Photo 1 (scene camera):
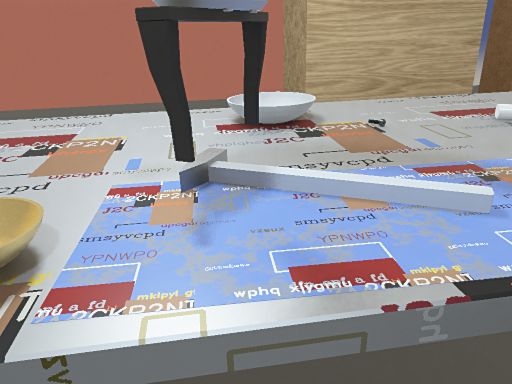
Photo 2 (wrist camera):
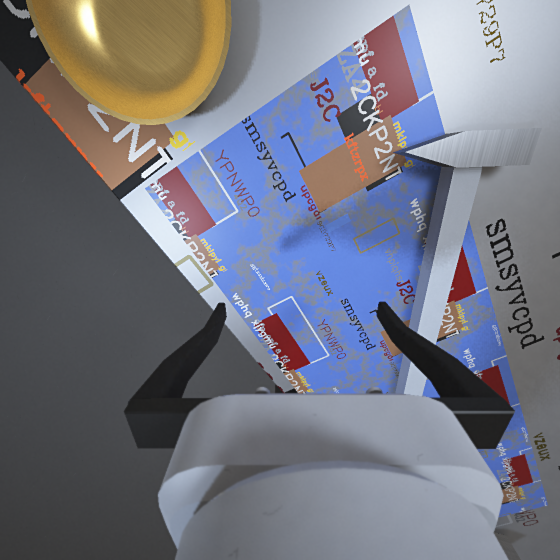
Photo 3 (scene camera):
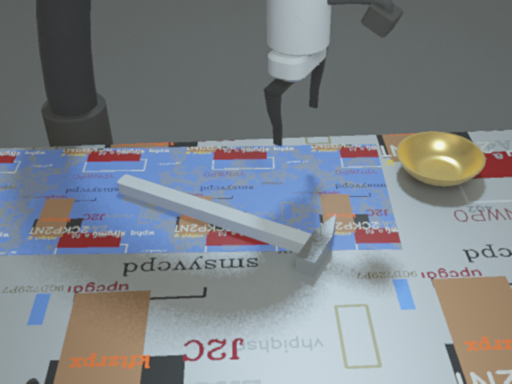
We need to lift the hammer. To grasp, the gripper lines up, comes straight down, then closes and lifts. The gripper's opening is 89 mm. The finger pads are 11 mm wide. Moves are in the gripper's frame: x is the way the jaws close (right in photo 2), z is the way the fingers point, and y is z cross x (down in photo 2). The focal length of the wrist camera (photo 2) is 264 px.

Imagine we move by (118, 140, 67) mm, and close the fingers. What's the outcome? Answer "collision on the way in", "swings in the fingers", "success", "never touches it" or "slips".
swings in the fingers

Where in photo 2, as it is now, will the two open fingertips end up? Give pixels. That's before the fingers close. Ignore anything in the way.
(365, 391) and (452, 391)
